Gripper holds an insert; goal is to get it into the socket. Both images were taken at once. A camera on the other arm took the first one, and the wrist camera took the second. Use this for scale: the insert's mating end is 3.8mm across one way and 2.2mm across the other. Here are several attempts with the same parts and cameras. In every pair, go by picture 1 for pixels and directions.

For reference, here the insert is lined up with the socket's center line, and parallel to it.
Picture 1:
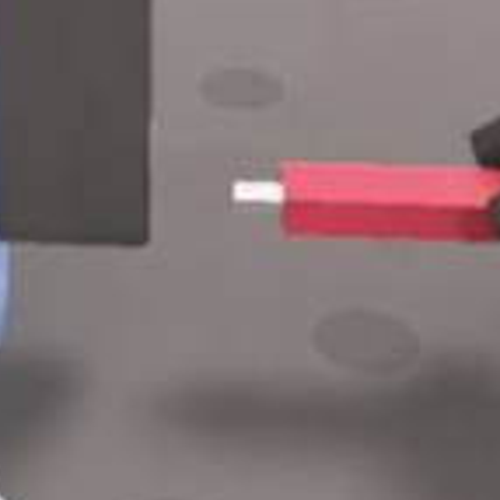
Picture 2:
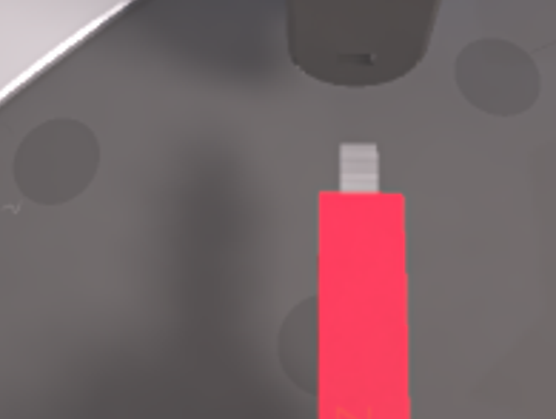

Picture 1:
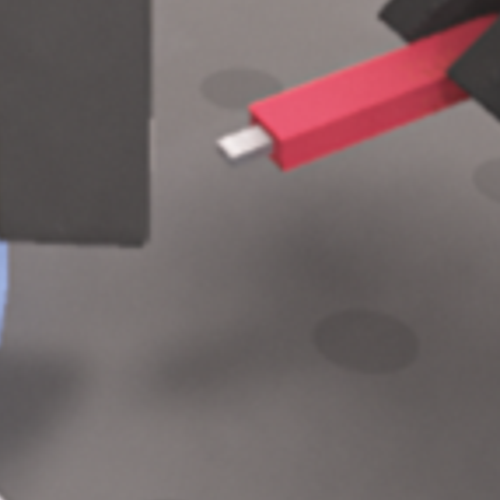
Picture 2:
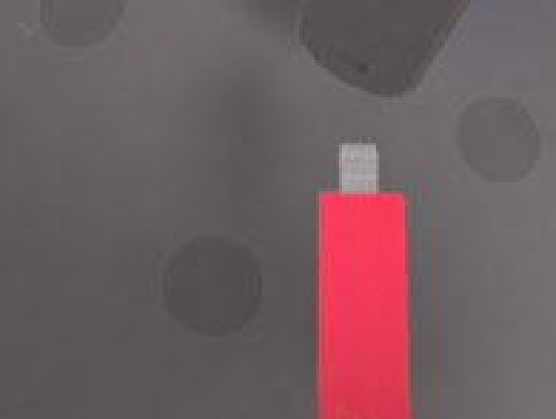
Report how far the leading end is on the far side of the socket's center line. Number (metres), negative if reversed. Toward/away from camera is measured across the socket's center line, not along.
0.003

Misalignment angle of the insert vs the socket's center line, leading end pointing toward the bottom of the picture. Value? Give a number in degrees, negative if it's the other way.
22

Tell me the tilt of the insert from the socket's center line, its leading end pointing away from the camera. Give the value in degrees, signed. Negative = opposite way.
-20

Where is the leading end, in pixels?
[225, 155]

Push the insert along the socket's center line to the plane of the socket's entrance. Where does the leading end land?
[151, 152]

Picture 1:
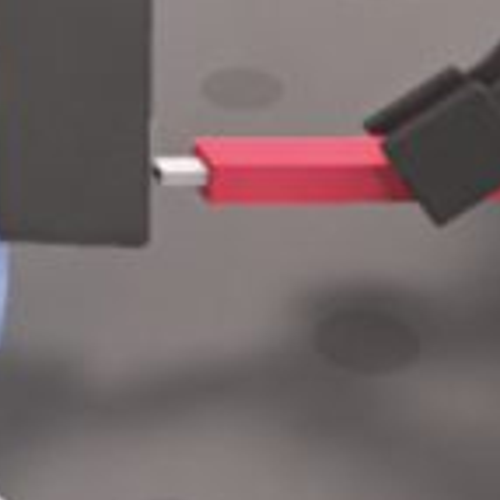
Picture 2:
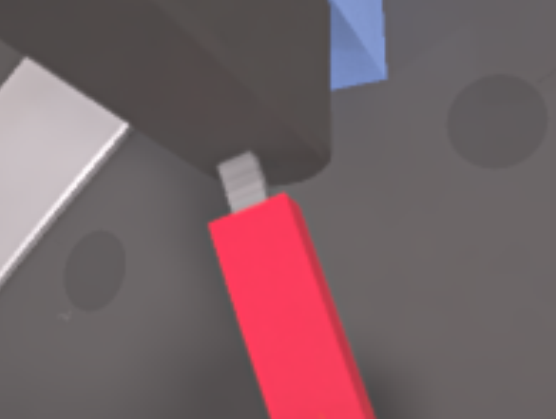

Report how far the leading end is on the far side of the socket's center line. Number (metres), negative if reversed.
-0.003

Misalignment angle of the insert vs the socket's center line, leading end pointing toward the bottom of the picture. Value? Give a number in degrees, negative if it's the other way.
2

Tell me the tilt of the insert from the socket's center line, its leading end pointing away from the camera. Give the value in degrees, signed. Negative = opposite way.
-19

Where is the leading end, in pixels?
[157, 172]

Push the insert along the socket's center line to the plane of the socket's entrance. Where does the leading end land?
[150, 172]

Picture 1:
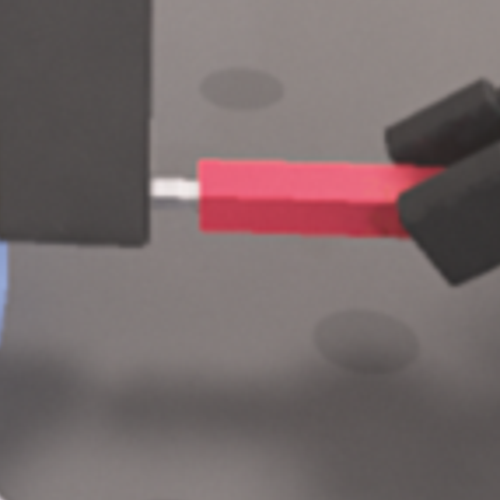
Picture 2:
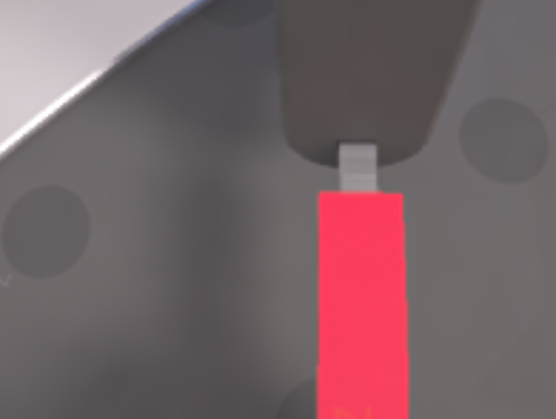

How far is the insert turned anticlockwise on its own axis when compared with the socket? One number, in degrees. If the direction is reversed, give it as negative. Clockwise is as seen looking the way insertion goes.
0

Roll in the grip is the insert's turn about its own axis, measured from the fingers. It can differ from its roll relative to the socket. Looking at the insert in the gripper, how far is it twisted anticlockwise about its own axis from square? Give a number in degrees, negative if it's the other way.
0

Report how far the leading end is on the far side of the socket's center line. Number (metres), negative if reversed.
0.000

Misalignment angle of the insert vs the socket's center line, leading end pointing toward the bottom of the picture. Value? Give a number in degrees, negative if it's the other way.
0

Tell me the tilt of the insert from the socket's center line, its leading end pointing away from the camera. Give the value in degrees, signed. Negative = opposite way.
0

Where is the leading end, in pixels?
[151, 194]

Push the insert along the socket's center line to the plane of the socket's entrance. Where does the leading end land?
[150, 194]

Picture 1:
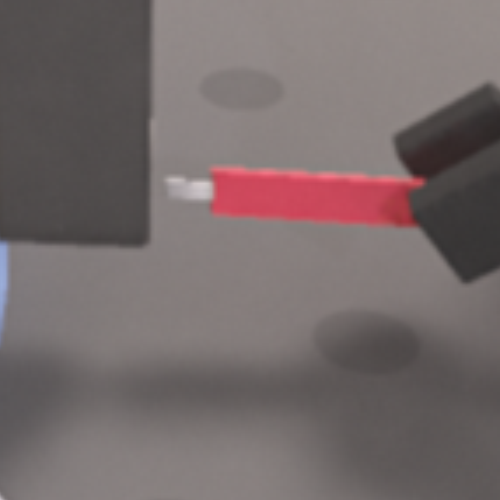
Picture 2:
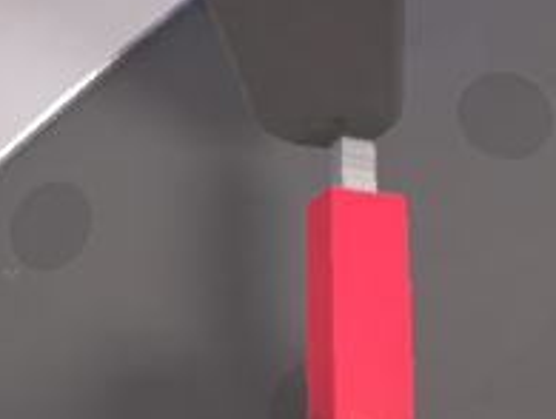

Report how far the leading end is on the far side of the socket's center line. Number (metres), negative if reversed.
0.003

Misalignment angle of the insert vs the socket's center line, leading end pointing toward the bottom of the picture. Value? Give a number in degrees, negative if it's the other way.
-2

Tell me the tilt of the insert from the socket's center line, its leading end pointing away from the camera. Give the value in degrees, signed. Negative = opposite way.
-2

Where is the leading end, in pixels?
[165, 188]

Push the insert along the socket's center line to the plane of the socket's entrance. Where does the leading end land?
[150, 187]

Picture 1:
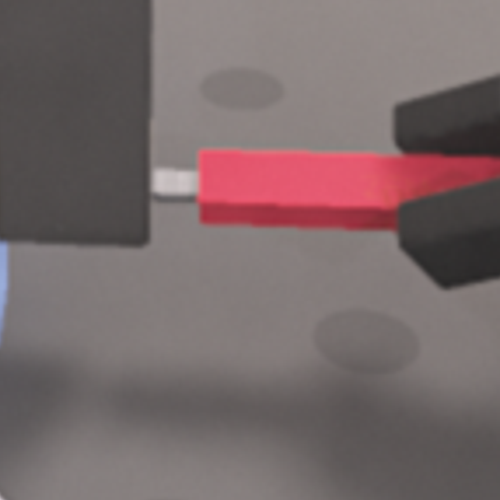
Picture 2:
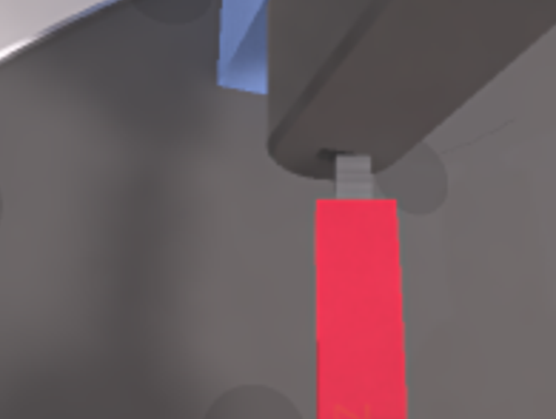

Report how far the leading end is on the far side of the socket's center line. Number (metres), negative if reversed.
0.002

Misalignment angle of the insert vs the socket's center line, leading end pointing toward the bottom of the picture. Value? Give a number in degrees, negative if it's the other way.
0

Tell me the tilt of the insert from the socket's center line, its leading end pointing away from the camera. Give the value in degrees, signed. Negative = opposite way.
2

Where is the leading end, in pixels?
[152, 185]

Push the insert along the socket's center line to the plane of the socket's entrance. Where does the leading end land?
[150, 185]
